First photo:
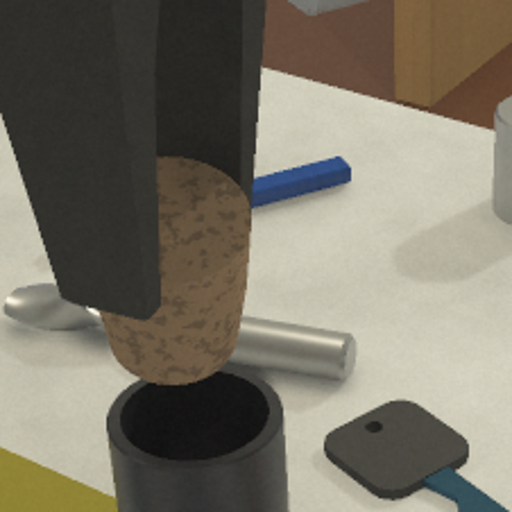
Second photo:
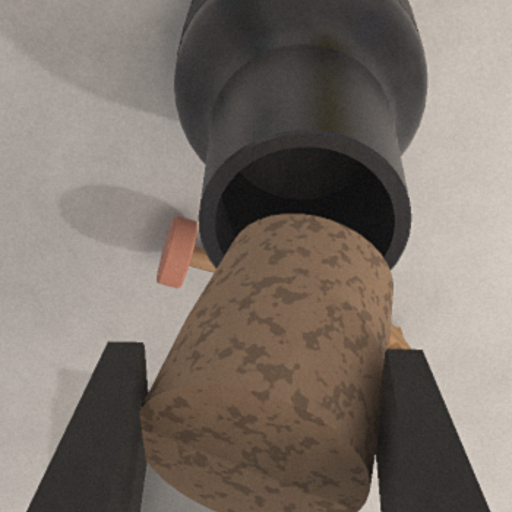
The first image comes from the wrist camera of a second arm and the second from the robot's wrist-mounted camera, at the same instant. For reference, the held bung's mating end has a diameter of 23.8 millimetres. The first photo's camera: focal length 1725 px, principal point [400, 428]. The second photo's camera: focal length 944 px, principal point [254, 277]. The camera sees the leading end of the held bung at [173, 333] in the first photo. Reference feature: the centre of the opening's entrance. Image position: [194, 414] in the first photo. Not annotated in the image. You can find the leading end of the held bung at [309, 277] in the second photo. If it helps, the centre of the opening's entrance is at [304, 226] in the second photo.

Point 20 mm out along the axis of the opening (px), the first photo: [184, 313]
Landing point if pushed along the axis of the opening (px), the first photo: [181, 409]
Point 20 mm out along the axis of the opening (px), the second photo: [307, 317]
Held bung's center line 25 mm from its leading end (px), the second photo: [255, 444]
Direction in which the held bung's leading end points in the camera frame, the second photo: [0.27, -0.70, 0.66]
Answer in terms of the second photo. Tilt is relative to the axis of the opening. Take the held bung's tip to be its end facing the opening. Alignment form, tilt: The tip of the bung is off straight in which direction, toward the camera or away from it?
The tip is off straight by 10° toward the camera.
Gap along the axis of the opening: 15.4 mm
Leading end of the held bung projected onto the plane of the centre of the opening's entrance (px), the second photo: [307, 210]
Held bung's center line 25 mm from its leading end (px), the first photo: [166, 229]
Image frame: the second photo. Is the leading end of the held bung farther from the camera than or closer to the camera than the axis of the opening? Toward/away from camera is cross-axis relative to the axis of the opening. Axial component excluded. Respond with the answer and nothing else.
Closer
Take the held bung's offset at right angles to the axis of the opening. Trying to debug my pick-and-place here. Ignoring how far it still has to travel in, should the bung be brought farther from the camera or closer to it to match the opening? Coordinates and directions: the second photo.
Farther
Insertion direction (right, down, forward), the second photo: [0.03, -0.59, 0.81]
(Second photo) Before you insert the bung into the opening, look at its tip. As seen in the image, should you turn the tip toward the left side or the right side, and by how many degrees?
The left side, 15 degrees
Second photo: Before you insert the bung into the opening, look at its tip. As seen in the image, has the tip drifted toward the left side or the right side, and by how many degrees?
The right side, 15 degrees
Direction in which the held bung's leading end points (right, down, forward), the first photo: [-0.07, 0.57, 0.82]
